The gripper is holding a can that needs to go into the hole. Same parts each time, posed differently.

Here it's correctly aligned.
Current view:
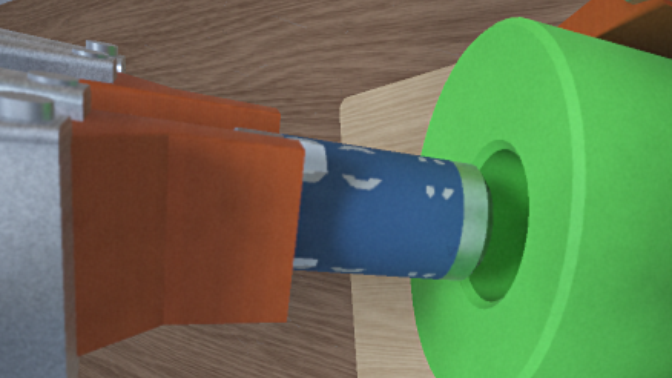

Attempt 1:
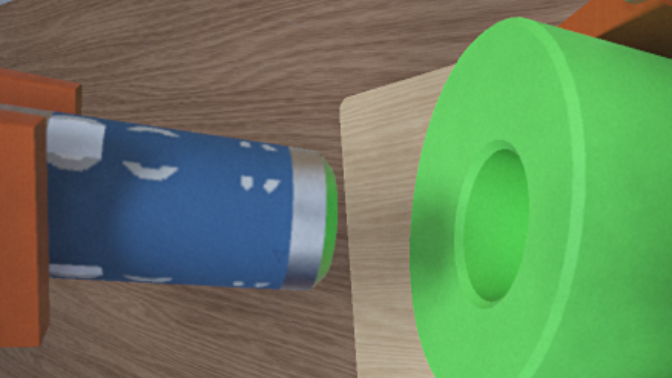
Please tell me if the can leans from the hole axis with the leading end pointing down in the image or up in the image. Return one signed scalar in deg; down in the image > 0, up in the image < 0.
-0.1
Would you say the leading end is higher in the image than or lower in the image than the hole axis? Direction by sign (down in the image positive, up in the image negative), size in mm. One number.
2.3
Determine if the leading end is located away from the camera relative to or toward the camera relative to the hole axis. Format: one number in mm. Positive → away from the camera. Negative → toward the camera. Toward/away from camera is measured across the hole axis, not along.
-7.1
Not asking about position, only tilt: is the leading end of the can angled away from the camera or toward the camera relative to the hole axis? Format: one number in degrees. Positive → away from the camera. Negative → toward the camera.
0.2
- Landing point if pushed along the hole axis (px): [504, 240]

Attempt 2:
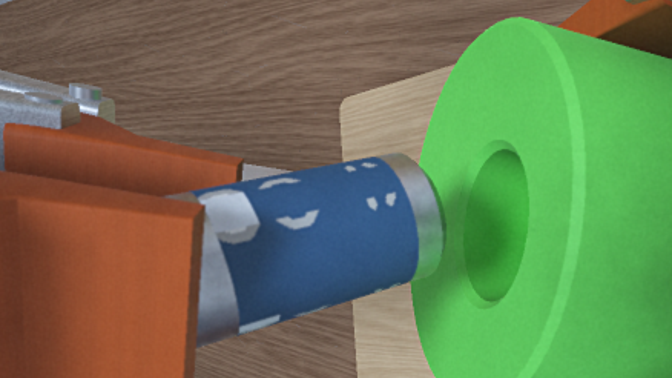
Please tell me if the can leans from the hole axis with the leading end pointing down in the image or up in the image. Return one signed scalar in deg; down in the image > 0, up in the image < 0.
-18.0
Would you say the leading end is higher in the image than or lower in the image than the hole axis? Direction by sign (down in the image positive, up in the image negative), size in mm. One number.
-0.7
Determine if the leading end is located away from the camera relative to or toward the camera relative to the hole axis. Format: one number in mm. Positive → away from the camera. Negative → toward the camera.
-3.2
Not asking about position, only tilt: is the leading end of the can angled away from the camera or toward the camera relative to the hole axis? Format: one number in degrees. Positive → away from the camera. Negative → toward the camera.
9.7
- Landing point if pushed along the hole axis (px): [495, 222]

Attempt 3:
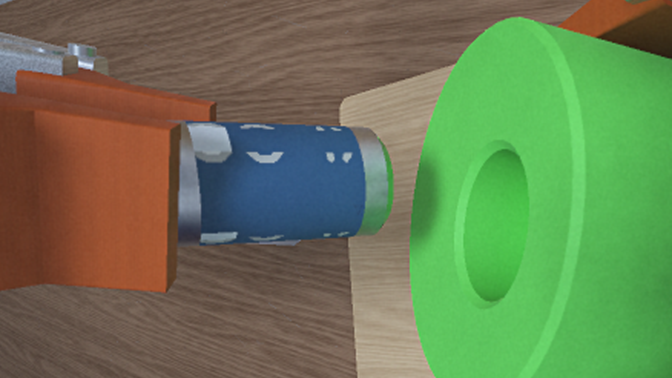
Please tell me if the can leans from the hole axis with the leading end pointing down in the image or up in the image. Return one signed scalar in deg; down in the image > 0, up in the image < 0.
-7.8
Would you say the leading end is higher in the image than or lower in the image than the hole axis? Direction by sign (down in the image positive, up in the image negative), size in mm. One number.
-5.3
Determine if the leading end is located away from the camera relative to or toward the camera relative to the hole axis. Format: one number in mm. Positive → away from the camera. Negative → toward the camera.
19.2
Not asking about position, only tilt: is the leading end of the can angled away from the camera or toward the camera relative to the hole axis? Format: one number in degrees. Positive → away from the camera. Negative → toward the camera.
6.4
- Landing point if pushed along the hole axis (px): [449, 191]

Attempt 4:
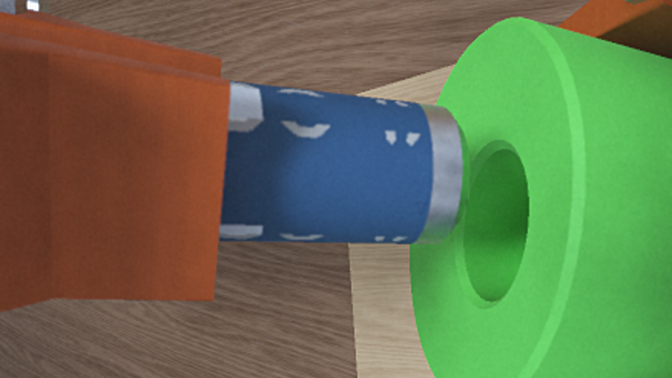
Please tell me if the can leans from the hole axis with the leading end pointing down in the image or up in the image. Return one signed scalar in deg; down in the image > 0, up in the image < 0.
-4.1
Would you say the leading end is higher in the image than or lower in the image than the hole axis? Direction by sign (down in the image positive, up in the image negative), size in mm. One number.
-6.9
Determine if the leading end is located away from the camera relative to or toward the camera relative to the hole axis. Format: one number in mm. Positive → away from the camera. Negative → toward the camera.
-10.8
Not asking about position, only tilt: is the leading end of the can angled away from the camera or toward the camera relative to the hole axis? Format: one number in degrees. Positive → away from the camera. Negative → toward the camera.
-0.2
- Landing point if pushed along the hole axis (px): [521, 187]

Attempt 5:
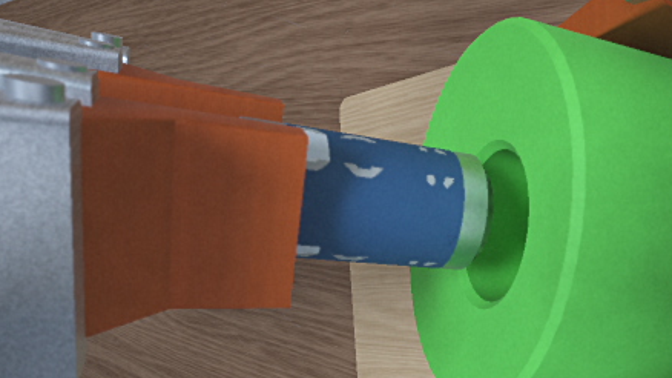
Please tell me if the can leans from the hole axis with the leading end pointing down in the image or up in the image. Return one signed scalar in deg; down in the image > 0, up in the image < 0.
0.0
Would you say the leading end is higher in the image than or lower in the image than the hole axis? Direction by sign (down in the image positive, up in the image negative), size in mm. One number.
-1.8
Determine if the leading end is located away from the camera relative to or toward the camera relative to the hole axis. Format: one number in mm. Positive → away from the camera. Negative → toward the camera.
1.6
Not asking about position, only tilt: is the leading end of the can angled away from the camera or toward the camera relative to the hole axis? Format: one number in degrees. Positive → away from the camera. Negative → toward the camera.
0.0
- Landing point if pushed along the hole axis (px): [484, 215]

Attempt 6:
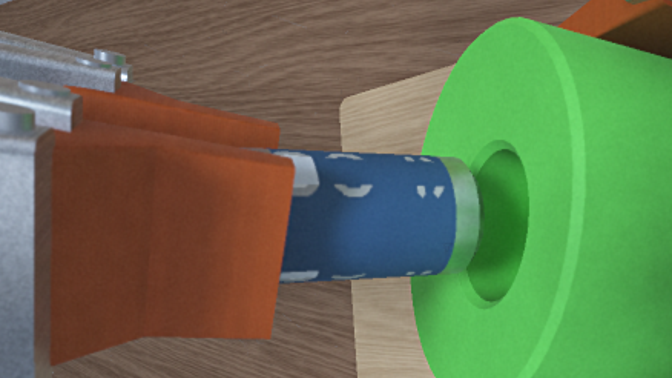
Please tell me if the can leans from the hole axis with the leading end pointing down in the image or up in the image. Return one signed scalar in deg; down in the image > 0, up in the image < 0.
-6.2
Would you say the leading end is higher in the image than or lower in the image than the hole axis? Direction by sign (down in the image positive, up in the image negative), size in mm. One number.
-1.2
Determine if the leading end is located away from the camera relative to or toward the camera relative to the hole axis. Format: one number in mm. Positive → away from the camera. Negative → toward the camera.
2.1
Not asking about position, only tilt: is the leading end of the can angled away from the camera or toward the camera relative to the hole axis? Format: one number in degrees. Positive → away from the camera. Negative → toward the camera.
3.7
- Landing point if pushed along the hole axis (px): [482, 218]

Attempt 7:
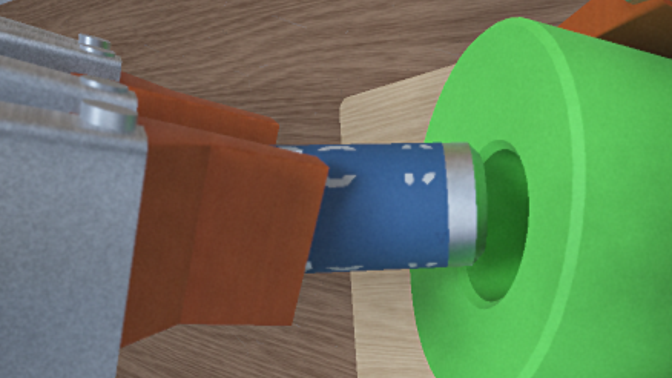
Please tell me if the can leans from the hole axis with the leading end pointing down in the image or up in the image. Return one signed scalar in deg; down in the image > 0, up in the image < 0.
-8.5
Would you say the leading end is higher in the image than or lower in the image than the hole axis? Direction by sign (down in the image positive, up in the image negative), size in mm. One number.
-3.4
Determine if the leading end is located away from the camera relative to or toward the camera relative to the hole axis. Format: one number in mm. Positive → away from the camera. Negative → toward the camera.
-4.9
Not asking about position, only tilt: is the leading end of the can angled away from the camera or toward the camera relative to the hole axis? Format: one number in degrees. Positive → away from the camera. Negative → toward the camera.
-17.3
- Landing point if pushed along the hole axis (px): [502, 207]
